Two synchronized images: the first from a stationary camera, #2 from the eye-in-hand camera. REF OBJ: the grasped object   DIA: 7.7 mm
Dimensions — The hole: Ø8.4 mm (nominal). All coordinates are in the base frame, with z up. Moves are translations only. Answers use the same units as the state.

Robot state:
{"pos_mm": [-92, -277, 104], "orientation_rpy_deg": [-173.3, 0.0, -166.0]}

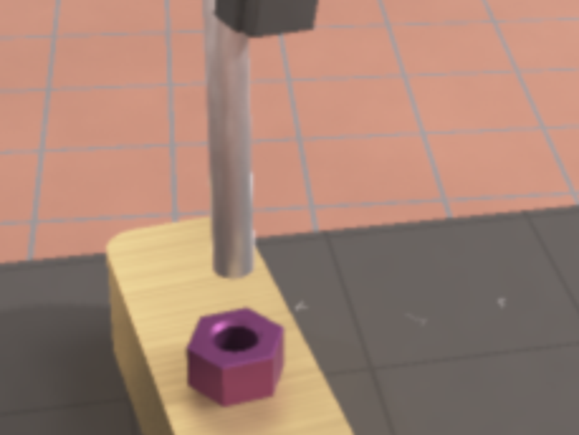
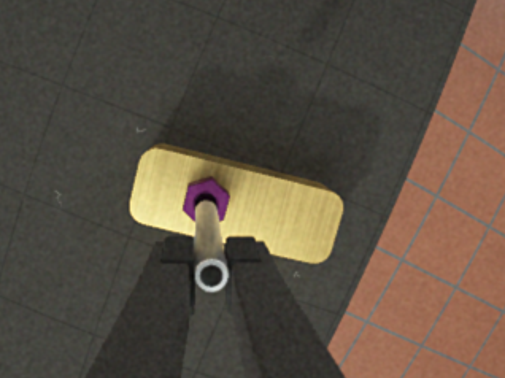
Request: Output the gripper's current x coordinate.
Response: -92

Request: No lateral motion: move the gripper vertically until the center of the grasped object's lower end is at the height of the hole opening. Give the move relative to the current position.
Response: [0, 0, -16]

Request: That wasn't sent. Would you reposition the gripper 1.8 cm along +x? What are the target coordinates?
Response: [-74, -277, 104]
